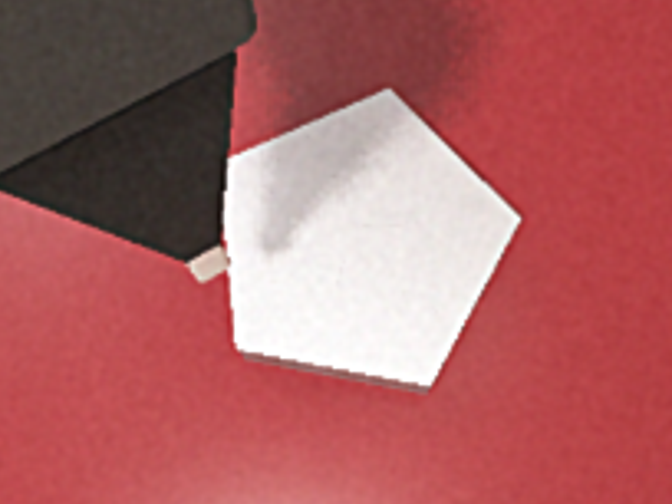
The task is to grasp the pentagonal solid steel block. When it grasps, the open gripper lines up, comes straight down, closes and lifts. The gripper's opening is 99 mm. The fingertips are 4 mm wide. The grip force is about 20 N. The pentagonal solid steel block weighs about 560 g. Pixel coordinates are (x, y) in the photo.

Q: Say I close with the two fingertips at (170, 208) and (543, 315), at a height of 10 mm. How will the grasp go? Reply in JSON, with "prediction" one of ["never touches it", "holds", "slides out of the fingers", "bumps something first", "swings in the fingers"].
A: {"prediction": "holds"}
